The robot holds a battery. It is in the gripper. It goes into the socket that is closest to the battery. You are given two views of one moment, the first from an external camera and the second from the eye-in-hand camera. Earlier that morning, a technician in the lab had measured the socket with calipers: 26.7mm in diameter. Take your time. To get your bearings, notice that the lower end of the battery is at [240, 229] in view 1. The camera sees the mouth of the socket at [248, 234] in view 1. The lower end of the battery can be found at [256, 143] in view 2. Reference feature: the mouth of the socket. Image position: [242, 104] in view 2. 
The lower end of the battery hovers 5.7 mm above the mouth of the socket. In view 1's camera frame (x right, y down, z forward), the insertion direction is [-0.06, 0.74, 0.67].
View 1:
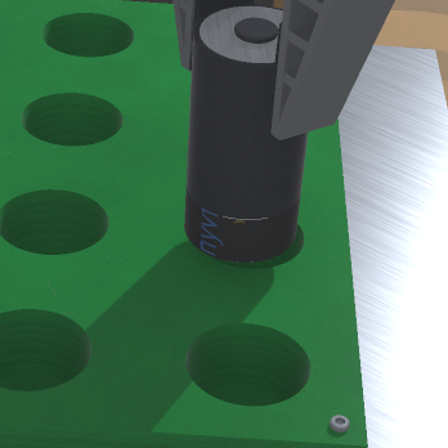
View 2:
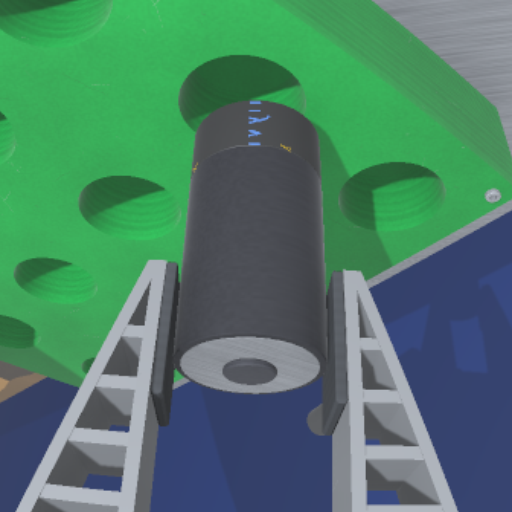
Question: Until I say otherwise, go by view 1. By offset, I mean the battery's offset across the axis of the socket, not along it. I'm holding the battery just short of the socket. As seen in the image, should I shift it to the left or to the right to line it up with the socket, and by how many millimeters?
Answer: To the right, 2.1 mm
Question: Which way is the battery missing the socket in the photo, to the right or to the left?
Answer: It's missing it to the left.
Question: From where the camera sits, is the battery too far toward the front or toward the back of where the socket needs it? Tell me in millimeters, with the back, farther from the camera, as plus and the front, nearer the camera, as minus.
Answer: -6.2 mm
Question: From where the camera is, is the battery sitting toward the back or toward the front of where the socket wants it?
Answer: front
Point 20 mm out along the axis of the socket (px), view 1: [256, 163]
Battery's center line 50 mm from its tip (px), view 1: [256, 33]
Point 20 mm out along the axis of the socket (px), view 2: [238, 176]
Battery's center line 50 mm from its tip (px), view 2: [249, 368]
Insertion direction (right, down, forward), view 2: [0.06, -0.83, 0.55]
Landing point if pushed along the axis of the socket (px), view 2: [257, 124]
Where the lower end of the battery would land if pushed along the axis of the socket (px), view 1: [238, 249]
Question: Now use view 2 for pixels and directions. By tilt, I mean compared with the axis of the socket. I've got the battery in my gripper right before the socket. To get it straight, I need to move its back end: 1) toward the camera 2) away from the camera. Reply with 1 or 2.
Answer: 1
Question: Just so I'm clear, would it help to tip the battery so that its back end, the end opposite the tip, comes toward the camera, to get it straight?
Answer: Yes
